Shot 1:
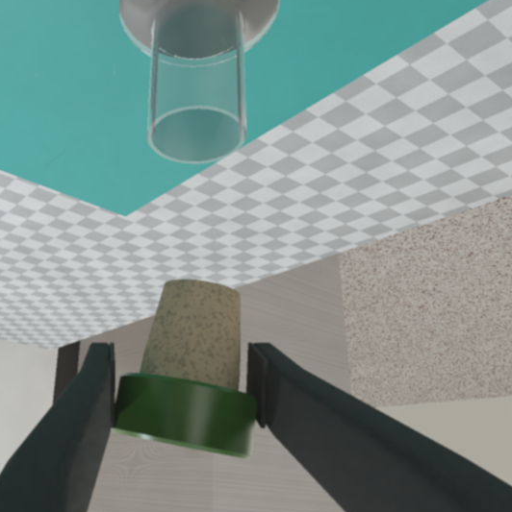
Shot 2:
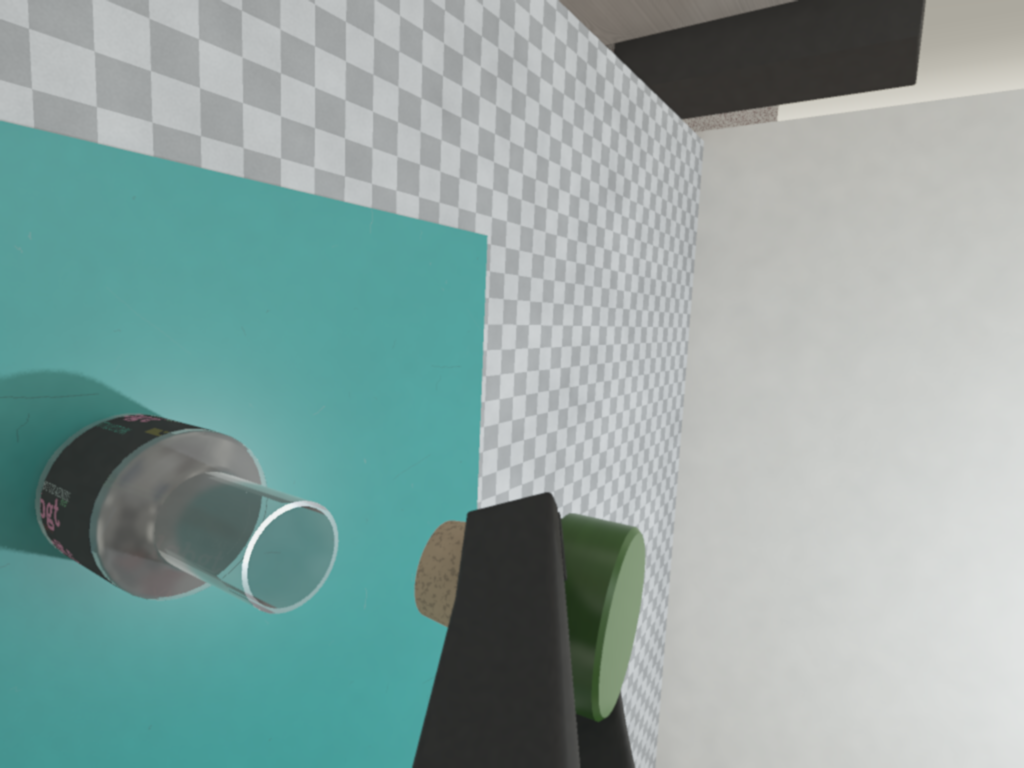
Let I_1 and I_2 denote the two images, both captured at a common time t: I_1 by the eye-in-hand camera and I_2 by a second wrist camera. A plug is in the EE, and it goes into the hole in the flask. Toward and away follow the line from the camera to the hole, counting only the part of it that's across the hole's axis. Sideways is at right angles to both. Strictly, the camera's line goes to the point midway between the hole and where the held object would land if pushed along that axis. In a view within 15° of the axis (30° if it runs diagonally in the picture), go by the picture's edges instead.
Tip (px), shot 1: [201, 290]
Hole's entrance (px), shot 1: [196, 137]
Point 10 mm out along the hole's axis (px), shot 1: [195, 165]
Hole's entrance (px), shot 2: [293, 556]
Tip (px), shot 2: [441, 567]
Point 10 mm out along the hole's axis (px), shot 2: [318, 566]
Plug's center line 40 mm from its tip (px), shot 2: [613, 617]
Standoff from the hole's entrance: 45.2 mm
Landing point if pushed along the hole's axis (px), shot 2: [312, 522]
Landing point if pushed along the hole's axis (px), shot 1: [202, 154]

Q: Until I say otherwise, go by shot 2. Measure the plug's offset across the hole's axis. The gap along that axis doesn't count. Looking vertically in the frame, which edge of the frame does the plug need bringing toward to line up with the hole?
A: The bottom edge

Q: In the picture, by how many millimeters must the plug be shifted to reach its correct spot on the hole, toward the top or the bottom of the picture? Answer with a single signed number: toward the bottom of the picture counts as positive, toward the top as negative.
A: +9.6 mm

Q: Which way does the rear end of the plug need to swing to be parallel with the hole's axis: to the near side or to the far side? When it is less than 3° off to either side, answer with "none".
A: Near side

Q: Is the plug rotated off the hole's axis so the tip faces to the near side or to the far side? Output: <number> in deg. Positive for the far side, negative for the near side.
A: -9

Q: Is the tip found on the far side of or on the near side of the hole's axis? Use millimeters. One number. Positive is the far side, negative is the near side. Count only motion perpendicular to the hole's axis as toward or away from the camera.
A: 0.6
